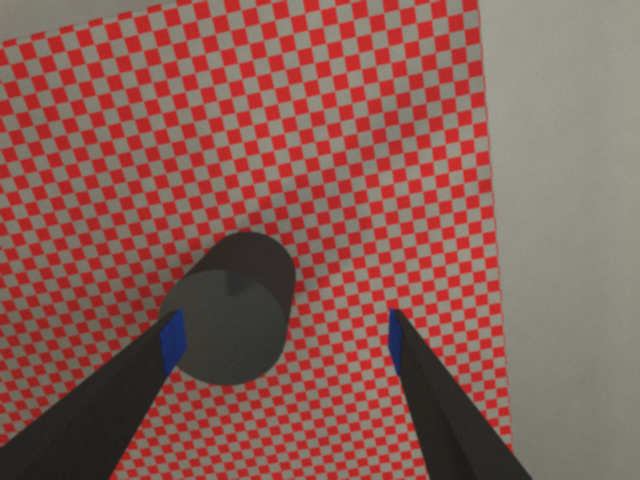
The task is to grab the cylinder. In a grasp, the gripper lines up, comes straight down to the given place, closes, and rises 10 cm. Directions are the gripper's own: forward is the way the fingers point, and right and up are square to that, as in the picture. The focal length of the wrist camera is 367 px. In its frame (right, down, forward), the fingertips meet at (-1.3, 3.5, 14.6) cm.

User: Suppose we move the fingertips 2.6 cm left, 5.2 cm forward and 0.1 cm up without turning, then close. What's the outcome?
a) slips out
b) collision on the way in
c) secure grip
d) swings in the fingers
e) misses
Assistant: c

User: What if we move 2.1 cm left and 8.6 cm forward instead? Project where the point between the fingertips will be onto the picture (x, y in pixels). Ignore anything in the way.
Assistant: (265, 259)

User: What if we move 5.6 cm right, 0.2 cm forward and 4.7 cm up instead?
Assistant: (436, 210)

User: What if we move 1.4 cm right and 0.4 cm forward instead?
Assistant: (322, 323)

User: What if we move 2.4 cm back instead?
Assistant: (280, 363)

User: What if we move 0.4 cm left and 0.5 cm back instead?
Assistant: (275, 334)

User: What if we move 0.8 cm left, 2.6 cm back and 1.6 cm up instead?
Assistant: (253, 322)

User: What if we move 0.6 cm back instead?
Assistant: (285, 335)

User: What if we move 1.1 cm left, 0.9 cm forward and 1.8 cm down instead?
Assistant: (264, 355)
